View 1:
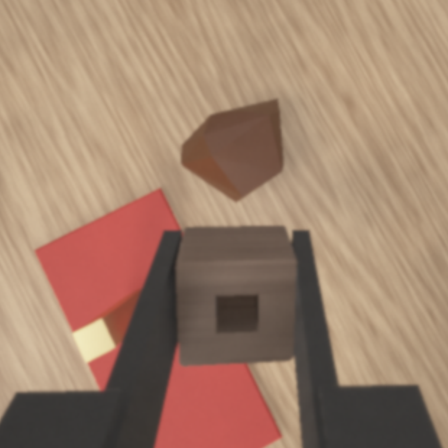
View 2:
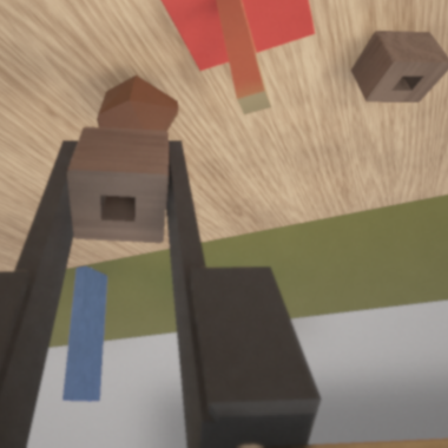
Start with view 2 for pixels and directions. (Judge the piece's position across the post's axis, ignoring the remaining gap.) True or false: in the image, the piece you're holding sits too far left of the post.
True
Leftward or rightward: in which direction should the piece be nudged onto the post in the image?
Rightward
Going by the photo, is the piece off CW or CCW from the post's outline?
It's off 27.0° CW.
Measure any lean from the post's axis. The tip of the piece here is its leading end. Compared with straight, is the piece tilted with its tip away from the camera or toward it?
It's tilted with its tip away from the camera.
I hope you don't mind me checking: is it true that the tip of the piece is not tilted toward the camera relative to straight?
Yes
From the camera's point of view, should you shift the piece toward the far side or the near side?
The near side
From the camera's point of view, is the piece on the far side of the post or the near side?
The far side
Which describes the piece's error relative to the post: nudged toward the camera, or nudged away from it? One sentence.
It's nudged away from the camera.
